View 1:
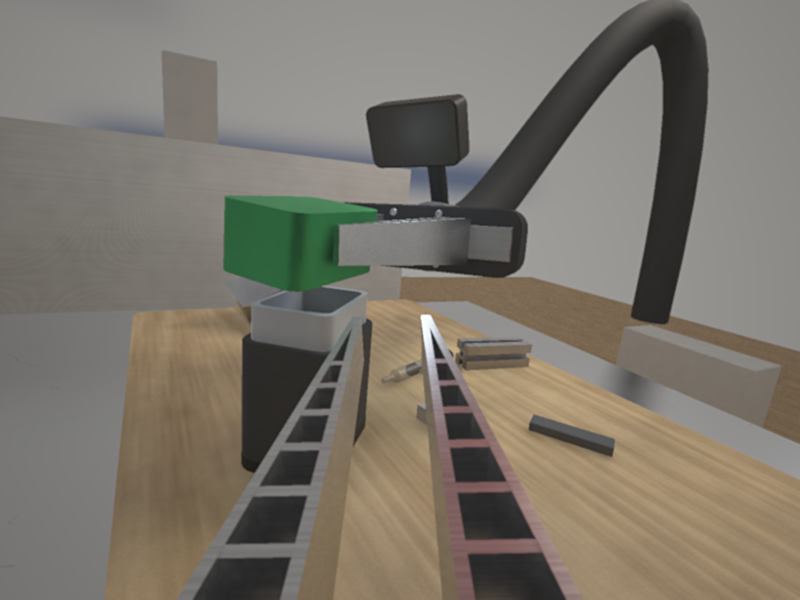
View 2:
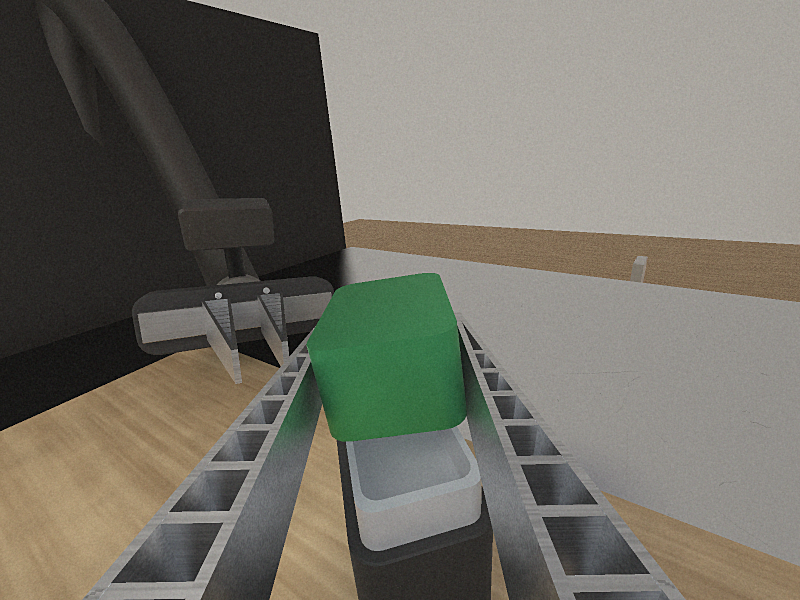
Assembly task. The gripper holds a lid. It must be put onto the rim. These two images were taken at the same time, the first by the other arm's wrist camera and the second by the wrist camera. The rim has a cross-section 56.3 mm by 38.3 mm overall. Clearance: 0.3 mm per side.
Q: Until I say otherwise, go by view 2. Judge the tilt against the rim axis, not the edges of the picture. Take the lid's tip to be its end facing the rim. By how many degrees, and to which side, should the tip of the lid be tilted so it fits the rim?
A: 5° to the left
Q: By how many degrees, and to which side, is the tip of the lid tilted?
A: 5° to the right
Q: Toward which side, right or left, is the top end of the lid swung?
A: left
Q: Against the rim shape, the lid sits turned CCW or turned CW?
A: CW
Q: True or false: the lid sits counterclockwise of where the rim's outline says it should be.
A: False.
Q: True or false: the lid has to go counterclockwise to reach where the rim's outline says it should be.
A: True.
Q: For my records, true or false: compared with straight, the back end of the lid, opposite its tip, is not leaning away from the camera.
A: False
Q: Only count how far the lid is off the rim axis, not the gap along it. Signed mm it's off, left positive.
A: -0.7 mm
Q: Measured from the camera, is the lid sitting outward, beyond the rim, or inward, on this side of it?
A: Outward
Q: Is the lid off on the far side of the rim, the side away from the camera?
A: Yes
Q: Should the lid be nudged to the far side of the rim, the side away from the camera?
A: No
